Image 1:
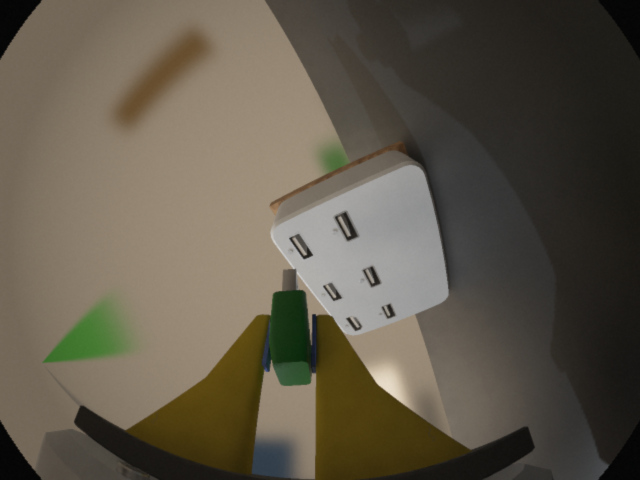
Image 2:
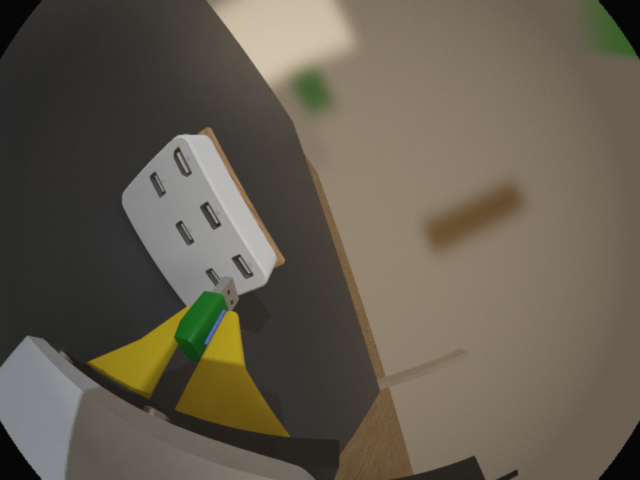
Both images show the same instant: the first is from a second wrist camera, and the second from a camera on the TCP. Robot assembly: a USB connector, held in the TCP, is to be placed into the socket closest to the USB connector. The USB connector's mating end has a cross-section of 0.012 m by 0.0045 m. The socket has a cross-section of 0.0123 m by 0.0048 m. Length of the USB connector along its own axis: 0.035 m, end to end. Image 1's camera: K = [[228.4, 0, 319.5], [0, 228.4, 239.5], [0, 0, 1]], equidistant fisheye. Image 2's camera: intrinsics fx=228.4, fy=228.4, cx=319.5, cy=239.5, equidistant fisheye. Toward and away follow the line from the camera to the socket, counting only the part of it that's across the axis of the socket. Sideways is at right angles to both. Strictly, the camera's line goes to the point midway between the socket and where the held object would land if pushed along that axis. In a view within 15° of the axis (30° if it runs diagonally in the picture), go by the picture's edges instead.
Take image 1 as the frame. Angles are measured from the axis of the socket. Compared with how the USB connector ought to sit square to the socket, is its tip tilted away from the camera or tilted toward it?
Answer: Away from the camera

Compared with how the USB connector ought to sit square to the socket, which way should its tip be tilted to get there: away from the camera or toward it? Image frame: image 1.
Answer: Toward it

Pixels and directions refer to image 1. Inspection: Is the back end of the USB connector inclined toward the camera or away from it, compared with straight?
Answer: The back end is inclined 4° toward the camera.

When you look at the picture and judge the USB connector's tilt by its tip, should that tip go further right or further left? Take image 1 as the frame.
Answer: The tip should go further right.

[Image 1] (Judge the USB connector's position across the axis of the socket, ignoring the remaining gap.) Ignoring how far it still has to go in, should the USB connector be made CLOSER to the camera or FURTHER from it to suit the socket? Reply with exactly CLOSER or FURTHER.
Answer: CLOSER

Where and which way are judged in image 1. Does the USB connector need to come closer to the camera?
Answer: Yes.

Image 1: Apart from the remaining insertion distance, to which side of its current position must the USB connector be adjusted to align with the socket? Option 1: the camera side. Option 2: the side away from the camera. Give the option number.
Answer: 1

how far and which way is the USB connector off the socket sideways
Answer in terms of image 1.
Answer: 2.2 mm left

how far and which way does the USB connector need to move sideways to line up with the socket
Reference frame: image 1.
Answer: 2.2 mm right

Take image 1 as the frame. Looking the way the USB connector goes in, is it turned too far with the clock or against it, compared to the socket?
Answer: With it

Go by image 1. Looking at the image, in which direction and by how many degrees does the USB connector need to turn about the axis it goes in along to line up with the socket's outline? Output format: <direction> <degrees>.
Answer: counterclockwise 25
